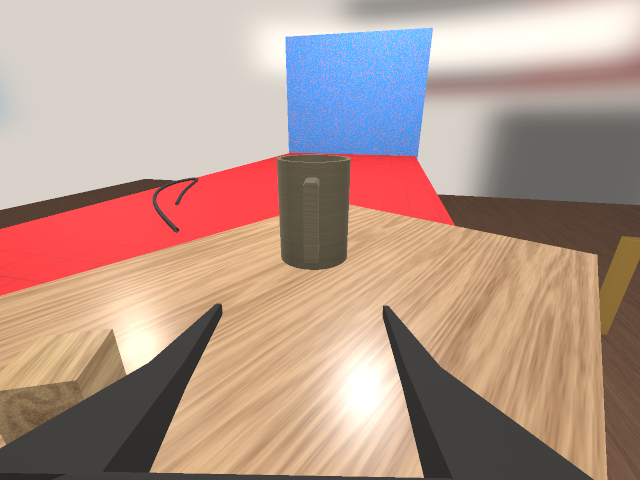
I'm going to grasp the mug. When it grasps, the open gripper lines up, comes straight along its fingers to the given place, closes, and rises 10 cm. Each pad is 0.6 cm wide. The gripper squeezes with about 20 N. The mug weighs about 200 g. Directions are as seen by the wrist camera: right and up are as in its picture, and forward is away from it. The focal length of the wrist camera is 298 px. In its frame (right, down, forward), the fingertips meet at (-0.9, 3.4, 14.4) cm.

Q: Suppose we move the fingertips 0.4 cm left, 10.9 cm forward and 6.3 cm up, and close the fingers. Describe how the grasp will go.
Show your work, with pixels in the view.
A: Open fingertips: (259, 205) and (351, 205)
Their height above the table: 6.2 cm
Way in: clear.
The fingers overlap it by 2.5 cm from their tips.
Width at the pads: 1.2 cm
Once gripped, the pads press on it head-on.
Weight: about 200 g
Center of mass: (313, 216)
The pads can hold that.
Answer: It's held firmly, and lifts cleanly.

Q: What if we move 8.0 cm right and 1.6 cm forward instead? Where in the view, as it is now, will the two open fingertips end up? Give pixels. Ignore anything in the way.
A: (379, 301) and (524, 302)

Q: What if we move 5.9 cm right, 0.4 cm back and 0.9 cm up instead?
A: (344, 290) and (510, 292)
